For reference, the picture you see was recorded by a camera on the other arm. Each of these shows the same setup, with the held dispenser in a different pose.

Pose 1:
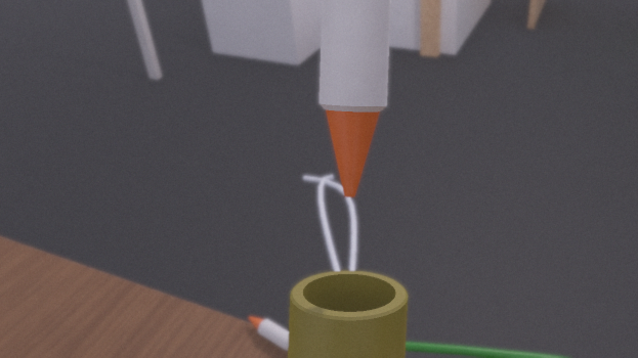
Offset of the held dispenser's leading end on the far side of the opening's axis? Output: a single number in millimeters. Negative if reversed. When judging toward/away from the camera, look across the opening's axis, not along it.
+0.9
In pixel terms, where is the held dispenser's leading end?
[349, 196]
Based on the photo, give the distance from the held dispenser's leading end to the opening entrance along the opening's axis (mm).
17.1

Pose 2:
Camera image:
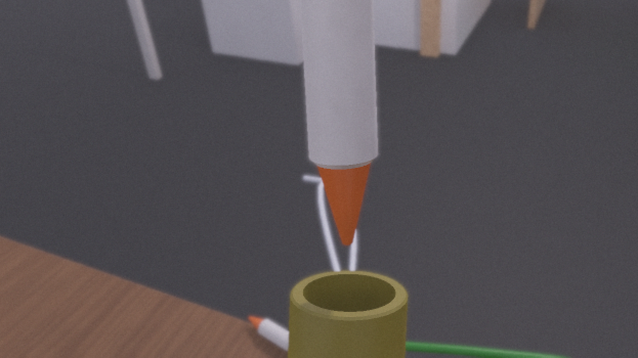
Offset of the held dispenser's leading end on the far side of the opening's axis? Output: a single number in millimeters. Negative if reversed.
+1.6
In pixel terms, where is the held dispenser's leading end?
[347, 242]
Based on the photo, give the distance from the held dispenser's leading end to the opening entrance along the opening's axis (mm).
8.3

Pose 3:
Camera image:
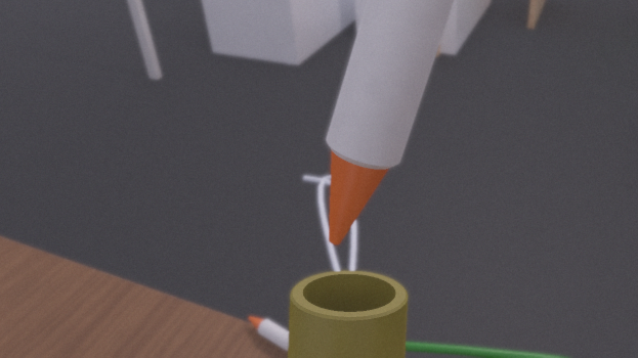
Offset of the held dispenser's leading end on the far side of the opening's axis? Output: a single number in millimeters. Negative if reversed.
-8.3
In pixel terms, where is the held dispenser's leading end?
[334, 241]
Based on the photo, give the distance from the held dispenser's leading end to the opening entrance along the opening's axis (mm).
11.7

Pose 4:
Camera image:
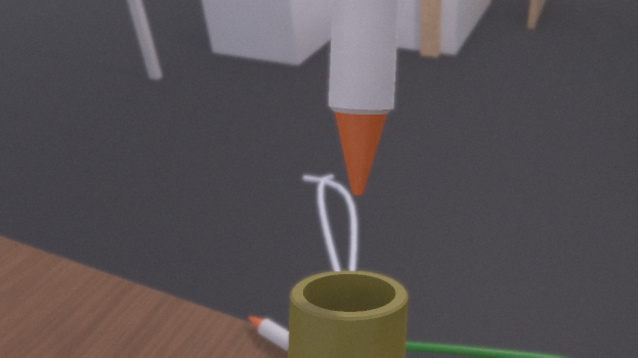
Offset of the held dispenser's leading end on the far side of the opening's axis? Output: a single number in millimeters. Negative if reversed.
+5.3
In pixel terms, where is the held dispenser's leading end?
[357, 193]
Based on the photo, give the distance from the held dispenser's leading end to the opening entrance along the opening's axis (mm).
16.7

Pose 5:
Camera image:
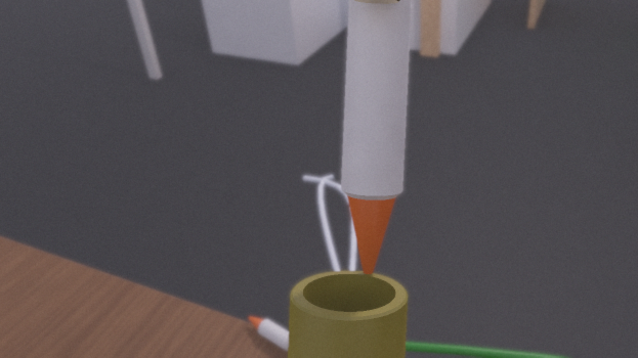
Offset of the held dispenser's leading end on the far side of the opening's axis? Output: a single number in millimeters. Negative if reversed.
+9.0
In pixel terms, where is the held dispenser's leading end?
[368, 272]
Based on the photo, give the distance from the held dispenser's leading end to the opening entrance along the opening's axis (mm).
0.2

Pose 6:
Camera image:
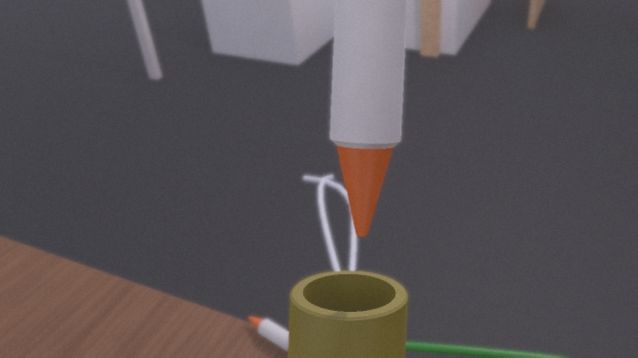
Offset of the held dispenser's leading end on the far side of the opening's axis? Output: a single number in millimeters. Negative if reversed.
-3.7
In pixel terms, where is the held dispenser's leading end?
[361, 234]
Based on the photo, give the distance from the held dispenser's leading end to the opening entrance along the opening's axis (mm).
11.5

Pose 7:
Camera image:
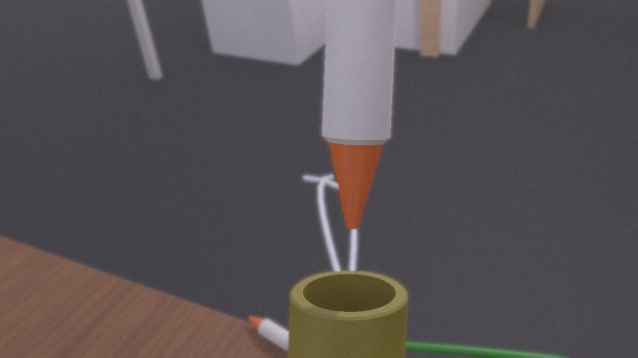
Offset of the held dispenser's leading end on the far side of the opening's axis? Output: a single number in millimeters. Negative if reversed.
0.0
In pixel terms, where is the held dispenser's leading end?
[352, 228]
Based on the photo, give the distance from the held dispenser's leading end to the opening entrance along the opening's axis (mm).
11.6

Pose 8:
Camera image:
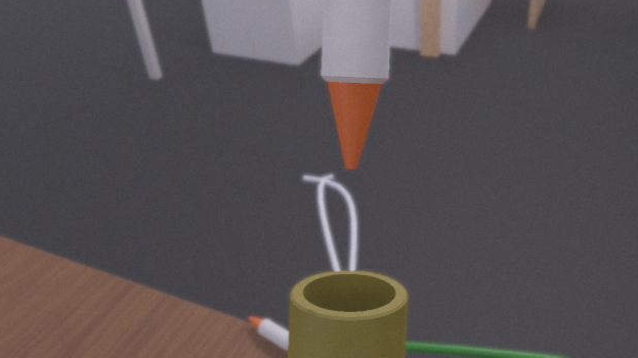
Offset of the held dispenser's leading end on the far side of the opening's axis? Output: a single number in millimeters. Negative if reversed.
+2.0
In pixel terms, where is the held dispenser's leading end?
[351, 168]
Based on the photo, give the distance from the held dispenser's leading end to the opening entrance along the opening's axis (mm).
22.1
